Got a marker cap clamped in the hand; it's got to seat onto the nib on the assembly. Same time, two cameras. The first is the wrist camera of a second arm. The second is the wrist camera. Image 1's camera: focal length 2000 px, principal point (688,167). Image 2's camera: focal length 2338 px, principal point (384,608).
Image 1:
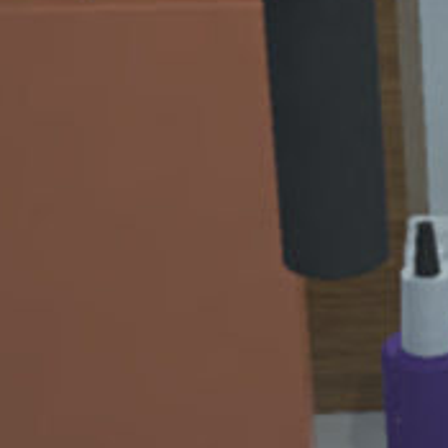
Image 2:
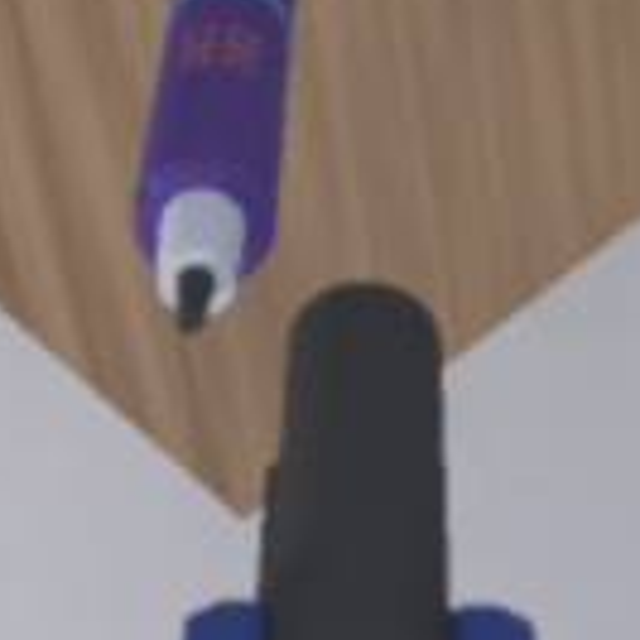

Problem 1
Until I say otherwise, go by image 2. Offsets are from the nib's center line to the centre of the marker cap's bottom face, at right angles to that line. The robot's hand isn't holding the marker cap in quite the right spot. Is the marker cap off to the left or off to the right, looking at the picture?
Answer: It's off to the right.

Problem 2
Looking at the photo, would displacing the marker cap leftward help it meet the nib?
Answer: Yes

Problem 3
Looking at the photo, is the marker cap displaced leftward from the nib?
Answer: No

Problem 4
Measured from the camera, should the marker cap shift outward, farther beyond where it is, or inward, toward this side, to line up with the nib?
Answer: Inward

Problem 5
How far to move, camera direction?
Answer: 0.7 mm toward the camera.

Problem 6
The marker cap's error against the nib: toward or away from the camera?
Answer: Away
